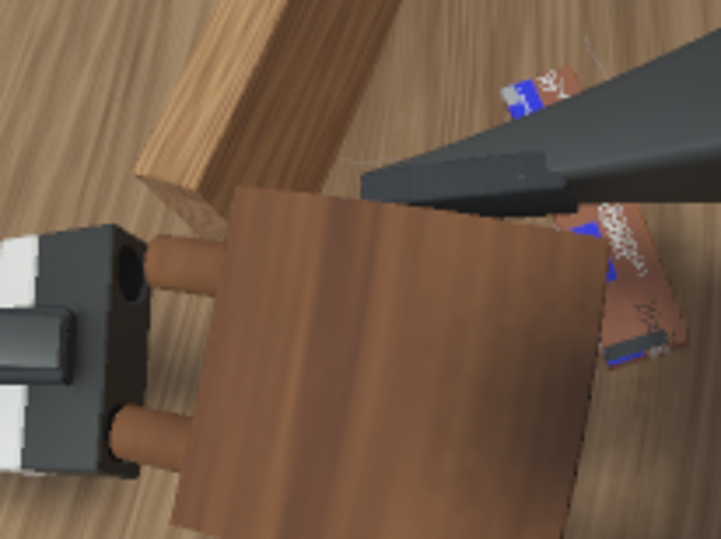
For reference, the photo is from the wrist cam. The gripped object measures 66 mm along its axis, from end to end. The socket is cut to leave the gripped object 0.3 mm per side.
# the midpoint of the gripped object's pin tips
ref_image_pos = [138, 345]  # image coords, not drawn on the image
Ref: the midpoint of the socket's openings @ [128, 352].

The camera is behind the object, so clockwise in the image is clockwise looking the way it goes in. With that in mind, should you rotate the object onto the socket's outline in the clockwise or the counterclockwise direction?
Rotate it in the clockwise direction.
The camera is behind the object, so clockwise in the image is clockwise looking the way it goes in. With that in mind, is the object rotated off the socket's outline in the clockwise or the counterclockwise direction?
It's rotated off in the counterclockwise direction.
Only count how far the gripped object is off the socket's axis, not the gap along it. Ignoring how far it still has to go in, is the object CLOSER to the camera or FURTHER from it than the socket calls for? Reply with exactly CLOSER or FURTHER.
CLOSER
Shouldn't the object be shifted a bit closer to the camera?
No
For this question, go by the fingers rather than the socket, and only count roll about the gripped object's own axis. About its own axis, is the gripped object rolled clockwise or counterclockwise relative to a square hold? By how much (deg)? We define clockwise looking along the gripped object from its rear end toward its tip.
Counterclockwise, 1 degree
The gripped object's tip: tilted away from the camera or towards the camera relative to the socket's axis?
Towards
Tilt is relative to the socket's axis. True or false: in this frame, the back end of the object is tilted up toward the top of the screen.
False
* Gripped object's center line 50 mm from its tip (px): [467, 408]
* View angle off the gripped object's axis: 66 degrees
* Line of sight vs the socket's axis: 60 degrees
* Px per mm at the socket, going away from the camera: 3.1
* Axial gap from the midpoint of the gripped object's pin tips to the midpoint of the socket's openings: 5.4 mm
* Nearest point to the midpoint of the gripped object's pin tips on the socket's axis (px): [157, 350]
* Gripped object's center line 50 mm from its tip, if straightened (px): [470, 331]
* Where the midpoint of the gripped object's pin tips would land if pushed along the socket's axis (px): [108, 346]
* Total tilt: 13 degrees
